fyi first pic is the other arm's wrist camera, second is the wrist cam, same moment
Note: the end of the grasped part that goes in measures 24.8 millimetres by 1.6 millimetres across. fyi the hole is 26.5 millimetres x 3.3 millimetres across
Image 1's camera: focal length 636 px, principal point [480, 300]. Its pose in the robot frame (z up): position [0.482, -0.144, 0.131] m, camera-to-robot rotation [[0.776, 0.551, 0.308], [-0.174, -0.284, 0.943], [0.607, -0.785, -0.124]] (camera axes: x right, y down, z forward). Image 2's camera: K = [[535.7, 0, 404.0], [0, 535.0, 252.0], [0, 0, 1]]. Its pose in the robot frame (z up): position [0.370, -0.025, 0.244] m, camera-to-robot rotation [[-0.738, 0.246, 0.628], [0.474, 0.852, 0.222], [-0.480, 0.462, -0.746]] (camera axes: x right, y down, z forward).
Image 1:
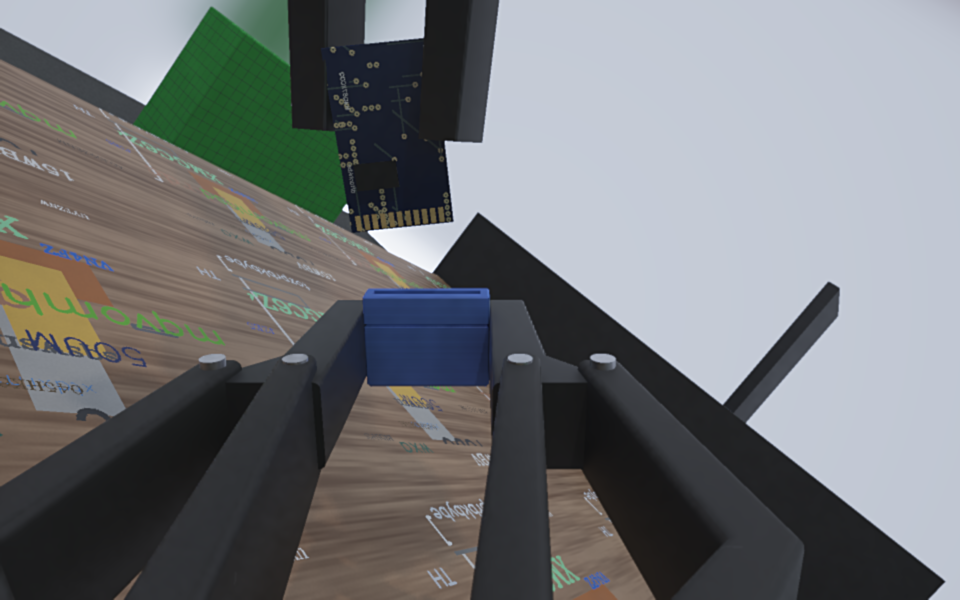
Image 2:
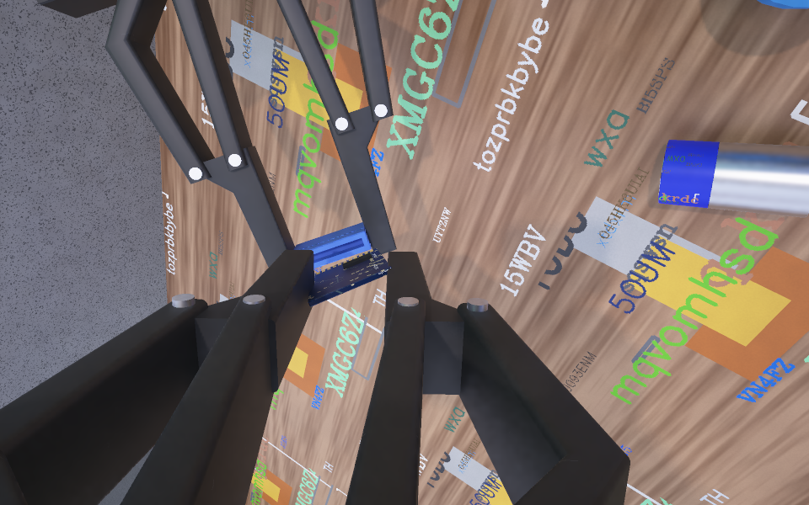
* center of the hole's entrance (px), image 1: [426, 292]
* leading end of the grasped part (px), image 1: [403, 227]
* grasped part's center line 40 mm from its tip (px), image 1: [378, 51]
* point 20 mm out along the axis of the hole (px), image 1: [424, 211]
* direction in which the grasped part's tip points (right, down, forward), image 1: [0.10, 0.94, 0.33]
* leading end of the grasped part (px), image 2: [344, 263]
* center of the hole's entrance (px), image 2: [330, 253]
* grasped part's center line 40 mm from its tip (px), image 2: [350, 285]
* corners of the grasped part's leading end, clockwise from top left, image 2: [310, 275], [376, 247], [377, 252], [312, 279]
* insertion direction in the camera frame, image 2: [-0.08, -0.21, 0.97]
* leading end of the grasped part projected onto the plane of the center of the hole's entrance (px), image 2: [345, 253]
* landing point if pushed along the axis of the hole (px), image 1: [405, 289]
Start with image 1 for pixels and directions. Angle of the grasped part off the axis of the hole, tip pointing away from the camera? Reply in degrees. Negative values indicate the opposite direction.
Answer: 2
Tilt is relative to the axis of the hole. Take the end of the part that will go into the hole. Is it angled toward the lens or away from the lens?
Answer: Away from the lens
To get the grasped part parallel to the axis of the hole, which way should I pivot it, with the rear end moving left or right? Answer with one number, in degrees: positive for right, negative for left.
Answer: 6
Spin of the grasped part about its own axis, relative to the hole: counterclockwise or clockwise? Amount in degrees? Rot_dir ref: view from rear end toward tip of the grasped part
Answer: counterclockwise, 3°
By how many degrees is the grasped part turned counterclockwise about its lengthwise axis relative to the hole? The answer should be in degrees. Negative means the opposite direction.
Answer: 3
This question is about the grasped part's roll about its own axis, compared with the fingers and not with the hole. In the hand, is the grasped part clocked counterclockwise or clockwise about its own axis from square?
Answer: counterclockwise
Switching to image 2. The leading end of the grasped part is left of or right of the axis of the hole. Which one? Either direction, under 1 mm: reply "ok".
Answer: right
